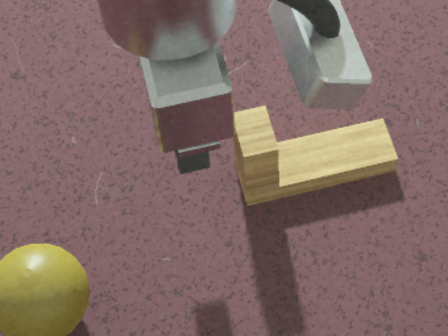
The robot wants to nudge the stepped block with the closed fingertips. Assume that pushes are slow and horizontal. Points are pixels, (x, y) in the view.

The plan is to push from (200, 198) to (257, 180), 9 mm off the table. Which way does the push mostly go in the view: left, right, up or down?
right

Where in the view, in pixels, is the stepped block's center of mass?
(293, 157)

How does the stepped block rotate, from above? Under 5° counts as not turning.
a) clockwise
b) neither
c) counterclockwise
b
